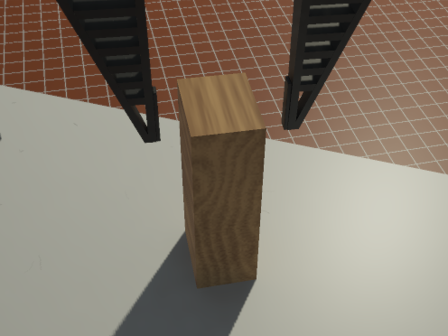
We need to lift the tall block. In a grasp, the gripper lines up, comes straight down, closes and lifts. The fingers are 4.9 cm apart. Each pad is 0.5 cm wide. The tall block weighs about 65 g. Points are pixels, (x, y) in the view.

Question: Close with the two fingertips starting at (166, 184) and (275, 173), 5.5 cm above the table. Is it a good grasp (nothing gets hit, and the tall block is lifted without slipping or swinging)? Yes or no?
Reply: Yes
